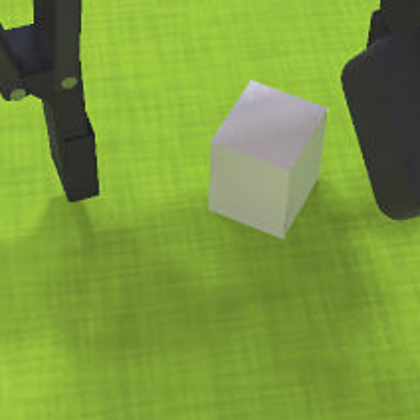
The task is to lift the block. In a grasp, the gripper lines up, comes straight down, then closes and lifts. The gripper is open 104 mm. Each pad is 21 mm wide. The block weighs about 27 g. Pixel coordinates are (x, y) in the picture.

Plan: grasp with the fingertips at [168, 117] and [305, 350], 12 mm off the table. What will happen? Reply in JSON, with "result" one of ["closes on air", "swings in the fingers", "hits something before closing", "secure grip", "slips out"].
{"result": "slips out"}
